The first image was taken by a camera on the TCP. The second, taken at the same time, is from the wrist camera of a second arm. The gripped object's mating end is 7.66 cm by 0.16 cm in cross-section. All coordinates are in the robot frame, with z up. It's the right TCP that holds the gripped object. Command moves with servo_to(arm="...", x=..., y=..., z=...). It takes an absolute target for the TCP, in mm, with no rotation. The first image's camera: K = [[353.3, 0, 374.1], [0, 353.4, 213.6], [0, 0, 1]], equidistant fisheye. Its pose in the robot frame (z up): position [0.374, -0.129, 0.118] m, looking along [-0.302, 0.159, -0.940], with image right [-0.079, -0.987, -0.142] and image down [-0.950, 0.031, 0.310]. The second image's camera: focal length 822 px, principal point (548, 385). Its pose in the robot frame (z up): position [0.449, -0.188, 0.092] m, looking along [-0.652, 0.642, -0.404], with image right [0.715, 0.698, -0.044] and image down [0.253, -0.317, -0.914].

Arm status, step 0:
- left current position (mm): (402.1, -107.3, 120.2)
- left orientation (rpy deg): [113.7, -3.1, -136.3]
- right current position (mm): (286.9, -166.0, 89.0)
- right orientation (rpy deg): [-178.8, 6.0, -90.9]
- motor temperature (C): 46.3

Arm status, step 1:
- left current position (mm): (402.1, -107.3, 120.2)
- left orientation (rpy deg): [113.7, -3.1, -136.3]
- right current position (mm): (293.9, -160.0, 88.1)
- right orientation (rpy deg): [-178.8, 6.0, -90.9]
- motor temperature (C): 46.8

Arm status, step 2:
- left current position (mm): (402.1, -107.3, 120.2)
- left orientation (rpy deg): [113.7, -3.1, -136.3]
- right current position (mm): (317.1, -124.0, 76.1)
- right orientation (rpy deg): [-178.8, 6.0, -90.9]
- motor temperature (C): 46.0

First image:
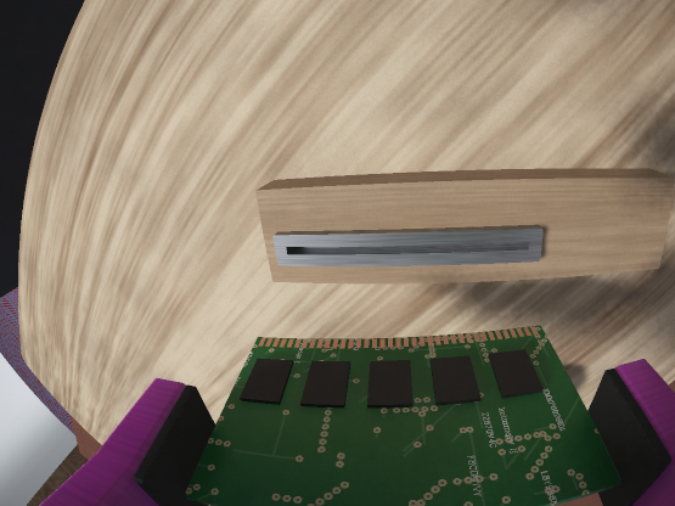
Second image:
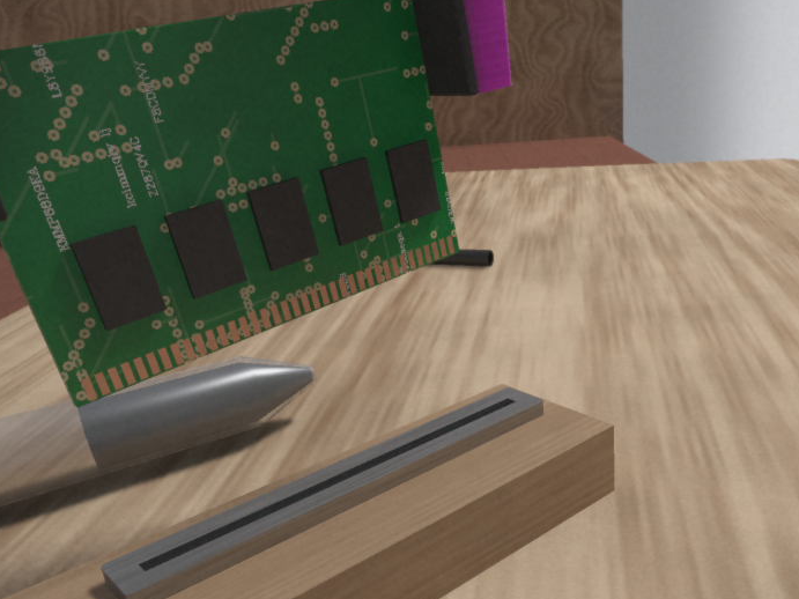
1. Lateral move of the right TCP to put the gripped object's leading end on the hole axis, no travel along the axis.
servo_to(arm="right", x=331.0, y=-124.3, z=76.1)
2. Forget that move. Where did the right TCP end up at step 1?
(293.9, -160.0, 88.1)
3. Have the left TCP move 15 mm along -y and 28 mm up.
servo_to(arm="left", x=402.1, y=-122.3, z=148.2)
